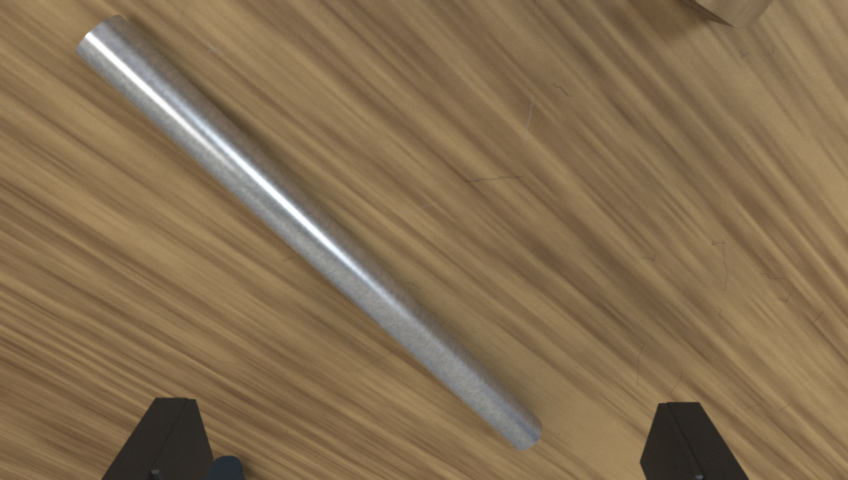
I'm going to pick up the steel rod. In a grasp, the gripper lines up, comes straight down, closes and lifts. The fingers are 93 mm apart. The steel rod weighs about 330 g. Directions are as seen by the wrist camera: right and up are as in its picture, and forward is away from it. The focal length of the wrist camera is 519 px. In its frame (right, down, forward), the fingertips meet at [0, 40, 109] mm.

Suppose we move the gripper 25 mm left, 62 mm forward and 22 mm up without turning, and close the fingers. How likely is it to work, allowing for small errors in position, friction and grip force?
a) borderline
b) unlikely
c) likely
b
